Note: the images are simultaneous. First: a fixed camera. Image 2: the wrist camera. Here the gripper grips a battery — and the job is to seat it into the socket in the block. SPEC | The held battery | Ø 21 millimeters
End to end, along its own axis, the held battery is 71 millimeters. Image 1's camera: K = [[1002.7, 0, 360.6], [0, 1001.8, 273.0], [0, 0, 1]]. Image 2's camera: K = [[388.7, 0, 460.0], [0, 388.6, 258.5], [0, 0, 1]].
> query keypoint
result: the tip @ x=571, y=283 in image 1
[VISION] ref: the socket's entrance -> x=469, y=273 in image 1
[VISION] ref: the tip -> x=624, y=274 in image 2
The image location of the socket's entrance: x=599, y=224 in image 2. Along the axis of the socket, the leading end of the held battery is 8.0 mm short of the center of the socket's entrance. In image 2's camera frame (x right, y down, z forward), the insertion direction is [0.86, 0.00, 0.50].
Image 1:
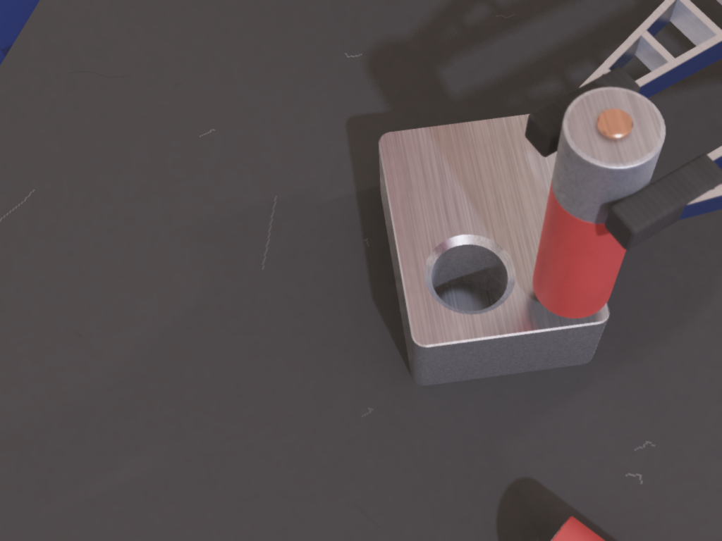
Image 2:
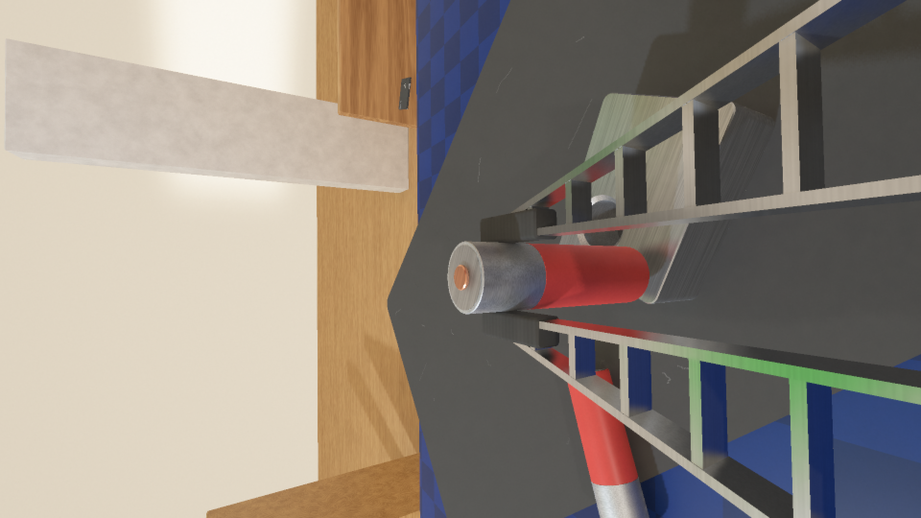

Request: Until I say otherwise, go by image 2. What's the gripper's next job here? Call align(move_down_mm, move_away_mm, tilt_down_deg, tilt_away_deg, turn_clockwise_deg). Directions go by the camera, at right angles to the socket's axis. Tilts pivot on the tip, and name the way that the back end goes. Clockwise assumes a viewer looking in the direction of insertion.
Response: align(-19.6, 19.5, 0, -1, 0)
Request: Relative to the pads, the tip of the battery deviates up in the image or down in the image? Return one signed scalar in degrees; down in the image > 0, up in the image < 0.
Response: 0.7
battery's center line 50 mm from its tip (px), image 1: x=599, y=179
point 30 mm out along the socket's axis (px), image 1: x=476, y=216
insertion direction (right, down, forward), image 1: [0.04, 0.48, 0.88]
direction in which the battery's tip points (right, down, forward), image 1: [0.06, 0.48, 0.88]
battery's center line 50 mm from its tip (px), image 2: x=518, y=276
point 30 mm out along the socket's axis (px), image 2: x=546, y=221
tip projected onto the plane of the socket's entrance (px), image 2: x=638, y=274
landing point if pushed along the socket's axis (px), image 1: x=567, y=297
